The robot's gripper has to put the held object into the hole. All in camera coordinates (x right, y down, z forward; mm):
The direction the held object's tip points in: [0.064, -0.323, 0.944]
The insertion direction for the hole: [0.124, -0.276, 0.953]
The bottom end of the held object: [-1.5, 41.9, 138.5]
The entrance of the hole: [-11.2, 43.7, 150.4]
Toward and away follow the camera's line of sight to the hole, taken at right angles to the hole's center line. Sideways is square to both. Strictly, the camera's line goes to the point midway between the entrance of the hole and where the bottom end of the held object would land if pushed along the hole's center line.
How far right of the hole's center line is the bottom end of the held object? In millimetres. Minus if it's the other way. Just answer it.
9.3
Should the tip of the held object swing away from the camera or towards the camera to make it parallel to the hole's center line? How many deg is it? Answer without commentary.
Away, 2 degrees
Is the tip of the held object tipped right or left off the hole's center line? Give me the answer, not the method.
Left
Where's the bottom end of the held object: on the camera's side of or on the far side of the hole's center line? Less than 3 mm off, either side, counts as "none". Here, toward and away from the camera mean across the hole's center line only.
Camera's side
